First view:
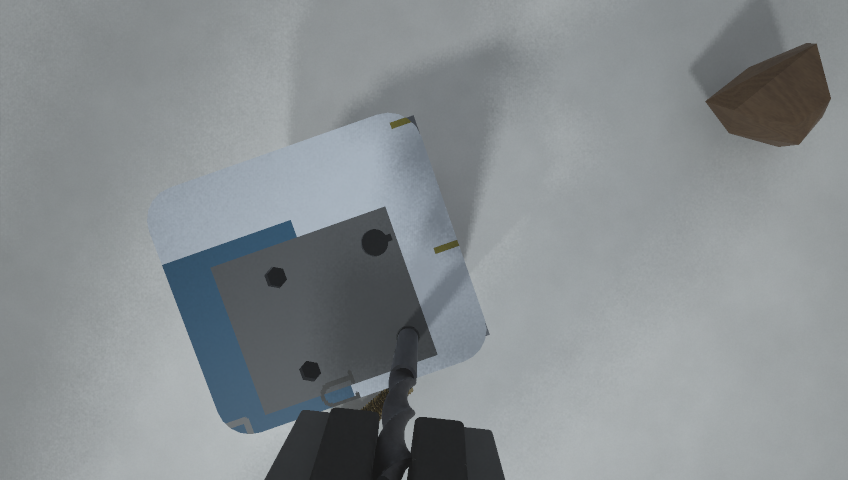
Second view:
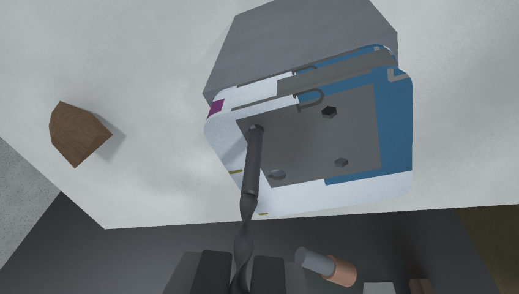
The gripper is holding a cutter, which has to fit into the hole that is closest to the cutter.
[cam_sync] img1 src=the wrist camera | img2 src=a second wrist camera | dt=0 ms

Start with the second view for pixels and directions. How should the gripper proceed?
It's lined up and straight, so guide it straight in.
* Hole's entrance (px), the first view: (408, 337)
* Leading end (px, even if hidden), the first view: (408, 337)
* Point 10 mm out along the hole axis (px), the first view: (407, 347)
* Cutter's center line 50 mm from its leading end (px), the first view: (397, 418)
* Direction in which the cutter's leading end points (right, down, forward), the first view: [0.00, -0.04, 1.00]
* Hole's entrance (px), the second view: (256, 130)
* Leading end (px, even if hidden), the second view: (256, 132)
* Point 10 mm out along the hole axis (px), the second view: (254, 147)
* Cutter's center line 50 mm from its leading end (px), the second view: (243, 253)
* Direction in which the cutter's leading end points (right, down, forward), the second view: [0.06, -0.68, 0.73]
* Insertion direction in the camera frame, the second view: [0.07, -0.68, 0.73]
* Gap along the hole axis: 1.1 mm
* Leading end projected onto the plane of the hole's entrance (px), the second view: (256, 130)
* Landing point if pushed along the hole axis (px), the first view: (408, 336)
